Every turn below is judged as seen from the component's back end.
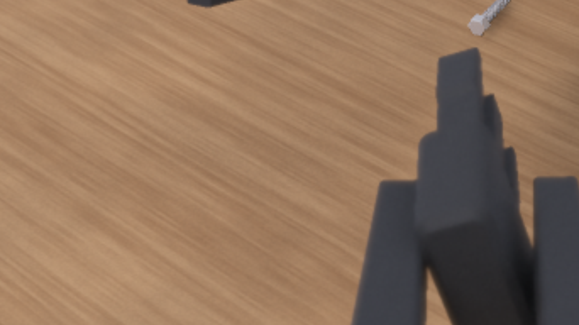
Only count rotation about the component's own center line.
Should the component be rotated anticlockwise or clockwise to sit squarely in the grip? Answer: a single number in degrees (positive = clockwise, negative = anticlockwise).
16
